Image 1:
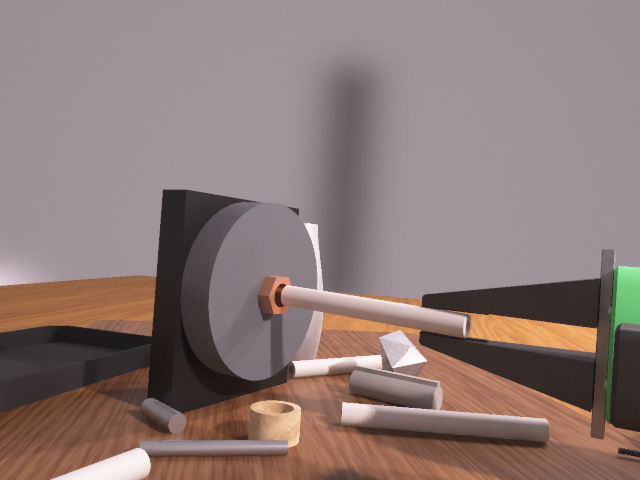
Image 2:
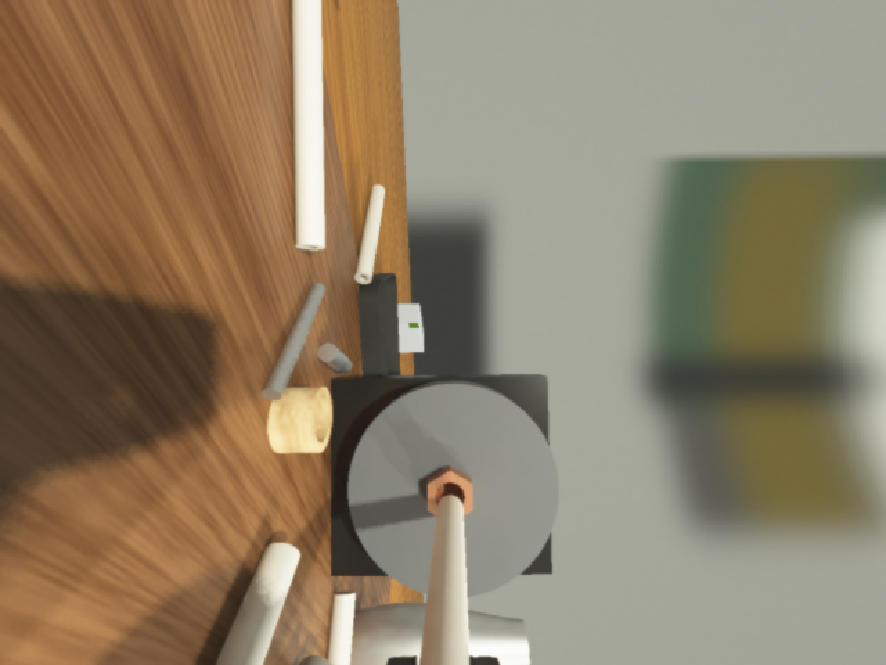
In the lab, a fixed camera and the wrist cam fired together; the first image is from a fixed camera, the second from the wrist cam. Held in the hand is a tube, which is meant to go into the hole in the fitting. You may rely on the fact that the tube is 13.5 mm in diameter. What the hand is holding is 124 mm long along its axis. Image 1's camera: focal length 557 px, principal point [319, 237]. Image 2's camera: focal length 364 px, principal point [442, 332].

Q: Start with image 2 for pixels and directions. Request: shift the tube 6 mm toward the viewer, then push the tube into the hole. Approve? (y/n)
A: Yes. It's already straight, so go ahead.
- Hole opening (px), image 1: [281, 295]
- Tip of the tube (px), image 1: [286, 295]
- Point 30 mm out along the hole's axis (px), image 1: [319, 300]
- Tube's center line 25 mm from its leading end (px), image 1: [317, 300]
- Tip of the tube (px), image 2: [450, 508]
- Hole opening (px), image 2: [450, 497]
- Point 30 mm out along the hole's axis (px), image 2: [451, 524]
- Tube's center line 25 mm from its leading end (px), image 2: [449, 530]
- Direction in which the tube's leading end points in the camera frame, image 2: [0.03, 0.06, 1.00]
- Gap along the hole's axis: 0 mm
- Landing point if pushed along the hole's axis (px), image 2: [450, 507]
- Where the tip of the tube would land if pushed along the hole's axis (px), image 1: [286, 295]
